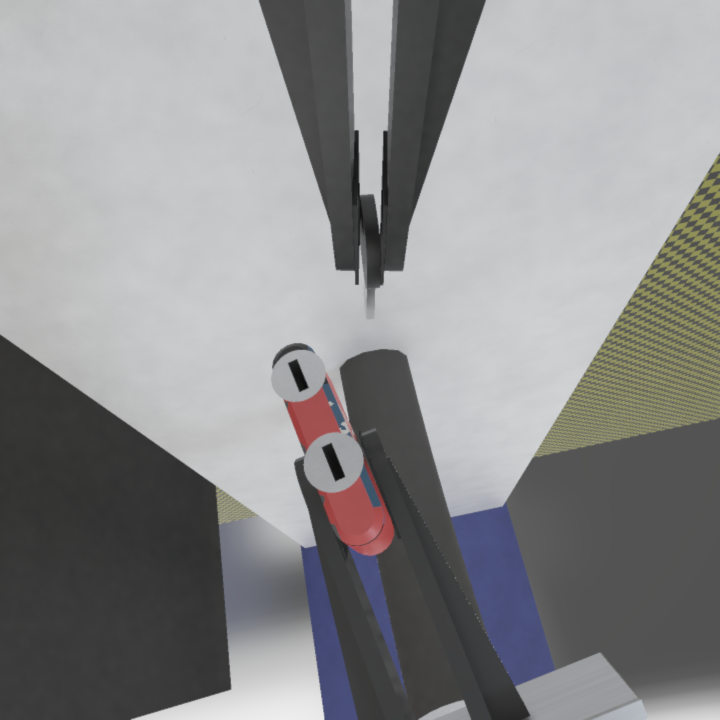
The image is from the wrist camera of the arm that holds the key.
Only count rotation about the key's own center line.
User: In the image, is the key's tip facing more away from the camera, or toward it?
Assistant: Away
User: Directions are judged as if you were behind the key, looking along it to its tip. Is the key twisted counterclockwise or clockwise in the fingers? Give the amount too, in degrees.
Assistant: Counterclockwise, 7°
